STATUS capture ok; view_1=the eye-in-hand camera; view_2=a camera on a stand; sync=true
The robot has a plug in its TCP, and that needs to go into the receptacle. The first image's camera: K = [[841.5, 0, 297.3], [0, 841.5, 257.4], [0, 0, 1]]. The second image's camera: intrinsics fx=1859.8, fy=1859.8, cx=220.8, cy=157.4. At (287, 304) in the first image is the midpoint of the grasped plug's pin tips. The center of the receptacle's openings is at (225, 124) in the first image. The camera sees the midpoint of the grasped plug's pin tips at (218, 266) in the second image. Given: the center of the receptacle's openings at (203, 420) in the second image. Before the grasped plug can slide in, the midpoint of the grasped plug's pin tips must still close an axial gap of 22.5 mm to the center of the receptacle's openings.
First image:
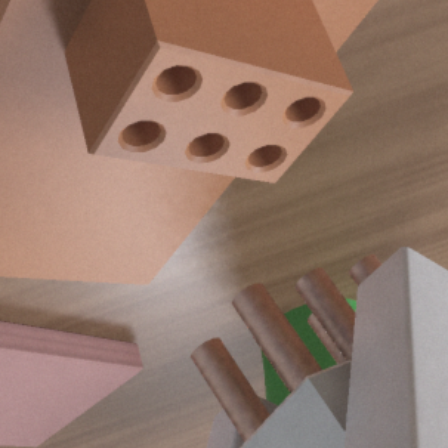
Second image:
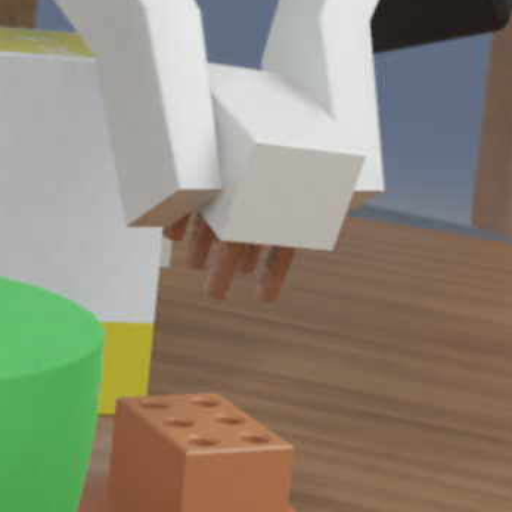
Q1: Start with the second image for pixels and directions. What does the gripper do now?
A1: Tilt the plug's back end 12° left and 12° away from the camera, pivoting on its leading end. Then guide it straight in.
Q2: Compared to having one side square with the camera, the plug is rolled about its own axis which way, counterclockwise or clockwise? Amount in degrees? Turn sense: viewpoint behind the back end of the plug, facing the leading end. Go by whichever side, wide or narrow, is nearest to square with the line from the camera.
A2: 31° counterclockwise
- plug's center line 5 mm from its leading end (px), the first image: (316, 346)
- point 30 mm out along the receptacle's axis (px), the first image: (312, 375)
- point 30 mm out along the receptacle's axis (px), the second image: (224, 213)
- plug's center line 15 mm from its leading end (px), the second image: (250, 170)
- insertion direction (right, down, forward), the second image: [-0.10, 0.98, 0.16]
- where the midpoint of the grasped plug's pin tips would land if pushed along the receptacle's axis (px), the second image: (202, 420)
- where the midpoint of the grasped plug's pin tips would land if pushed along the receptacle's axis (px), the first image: (225, 125)
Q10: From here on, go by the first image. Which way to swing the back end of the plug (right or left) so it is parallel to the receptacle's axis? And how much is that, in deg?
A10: 15° left
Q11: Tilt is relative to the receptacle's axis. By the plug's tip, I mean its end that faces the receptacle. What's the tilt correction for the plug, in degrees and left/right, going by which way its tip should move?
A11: 15° right
